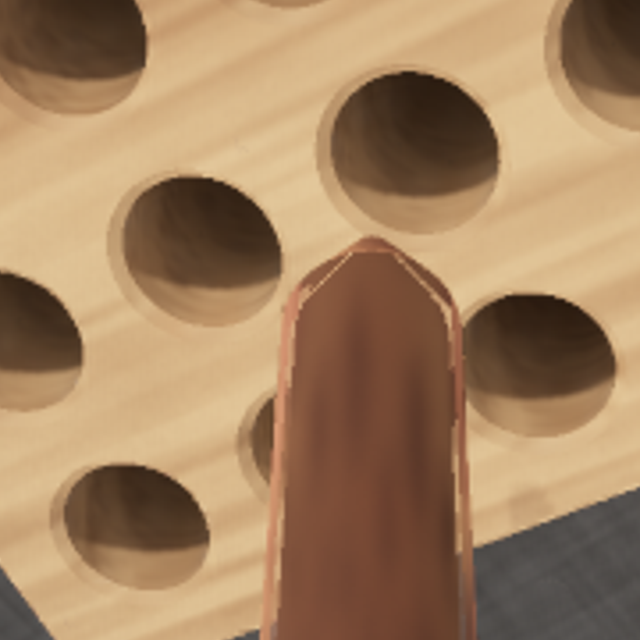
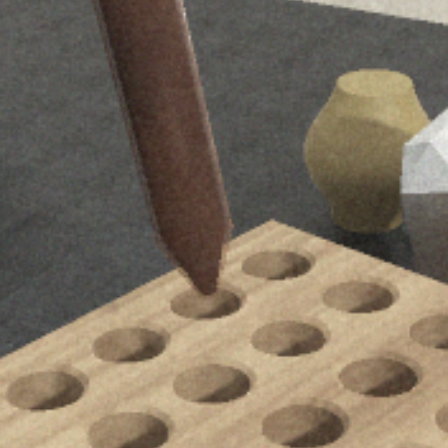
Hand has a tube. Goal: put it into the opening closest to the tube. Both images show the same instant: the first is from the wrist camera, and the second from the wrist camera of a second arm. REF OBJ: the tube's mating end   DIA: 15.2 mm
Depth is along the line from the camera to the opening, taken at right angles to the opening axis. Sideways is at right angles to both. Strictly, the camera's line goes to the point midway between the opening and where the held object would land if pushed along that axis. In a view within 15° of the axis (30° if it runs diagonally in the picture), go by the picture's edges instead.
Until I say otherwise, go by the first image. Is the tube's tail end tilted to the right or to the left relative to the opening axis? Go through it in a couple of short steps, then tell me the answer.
Tip at (372, 254)
50 mm back along its center line: (369, 589)
If it were straight, that would be at (236, 570)
The difference has a component of 128.9 px to the right
At about 13.99 px/mm, that's 128.9 / 13.99 = 9.2 mm
Its tail end leans asin(9.2 / 50) = 11° that way, so its tip points to the left
Answer: Right
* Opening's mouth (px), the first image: (412, 160)
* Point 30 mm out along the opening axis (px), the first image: (348, 309)
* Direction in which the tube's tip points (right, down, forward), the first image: [-0.02, -0.64, 0.77]
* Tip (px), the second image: (209, 294)
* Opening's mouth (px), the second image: (211, 379)
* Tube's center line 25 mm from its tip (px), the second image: (181, 180)
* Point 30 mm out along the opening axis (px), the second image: (208, 247)
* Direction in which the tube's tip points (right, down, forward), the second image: [0.21, 0.73, 0.65]
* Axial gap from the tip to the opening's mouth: 19.7 mm
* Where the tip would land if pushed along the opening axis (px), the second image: (211, 379)
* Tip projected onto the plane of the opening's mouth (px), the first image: (412, 160)
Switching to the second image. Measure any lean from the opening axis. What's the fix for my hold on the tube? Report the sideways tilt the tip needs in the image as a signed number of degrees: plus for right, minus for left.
-11°
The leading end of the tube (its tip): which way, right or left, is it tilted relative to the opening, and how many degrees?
Right, 11°
